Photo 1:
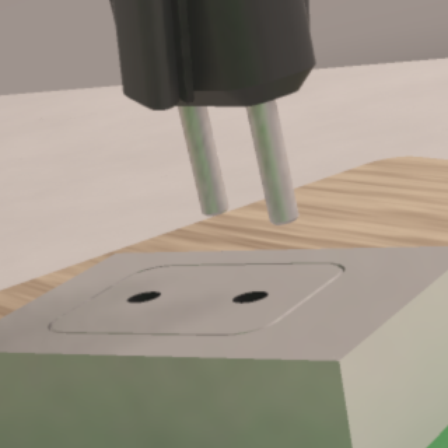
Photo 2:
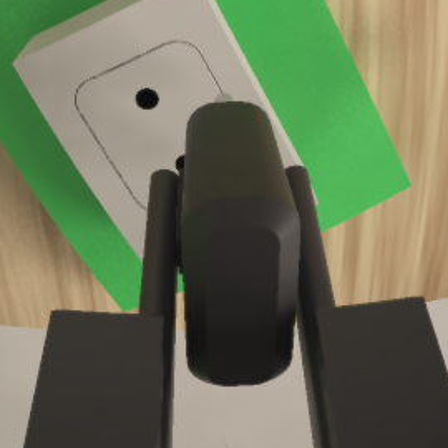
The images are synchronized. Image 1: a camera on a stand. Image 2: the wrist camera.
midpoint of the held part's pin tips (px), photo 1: (249, 217)
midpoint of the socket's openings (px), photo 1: (195, 297)
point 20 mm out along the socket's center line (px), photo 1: (170, 164)
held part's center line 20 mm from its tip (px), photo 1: (220, 83)
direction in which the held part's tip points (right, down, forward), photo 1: [0.22, 0.89, 0.41]
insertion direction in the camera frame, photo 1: [0.18, 0.89, 0.43]
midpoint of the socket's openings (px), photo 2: (167, 132)
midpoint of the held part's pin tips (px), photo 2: (224, 142)
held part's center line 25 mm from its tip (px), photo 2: (230, 198)
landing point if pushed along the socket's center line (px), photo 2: (222, 125)
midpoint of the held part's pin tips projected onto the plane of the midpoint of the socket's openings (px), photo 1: (258, 271)
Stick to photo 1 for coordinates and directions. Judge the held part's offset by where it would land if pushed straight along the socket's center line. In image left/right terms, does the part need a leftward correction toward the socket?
Yes
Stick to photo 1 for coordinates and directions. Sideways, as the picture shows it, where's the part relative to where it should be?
Too far right
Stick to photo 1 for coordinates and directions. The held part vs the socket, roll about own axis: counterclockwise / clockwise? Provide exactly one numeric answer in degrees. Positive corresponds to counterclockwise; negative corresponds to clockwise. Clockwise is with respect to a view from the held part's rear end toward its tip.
-26
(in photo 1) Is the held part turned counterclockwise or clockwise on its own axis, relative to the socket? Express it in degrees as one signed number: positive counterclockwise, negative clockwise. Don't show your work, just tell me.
-26
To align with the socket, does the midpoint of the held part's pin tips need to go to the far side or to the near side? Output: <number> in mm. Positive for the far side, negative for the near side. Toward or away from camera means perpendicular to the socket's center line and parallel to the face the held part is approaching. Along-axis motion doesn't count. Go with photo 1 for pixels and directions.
-8
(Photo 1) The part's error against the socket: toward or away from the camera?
Away
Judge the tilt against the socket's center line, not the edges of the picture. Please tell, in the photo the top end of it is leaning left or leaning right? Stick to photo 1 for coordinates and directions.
left
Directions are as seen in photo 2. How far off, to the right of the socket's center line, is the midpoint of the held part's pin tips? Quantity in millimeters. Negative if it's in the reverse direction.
13
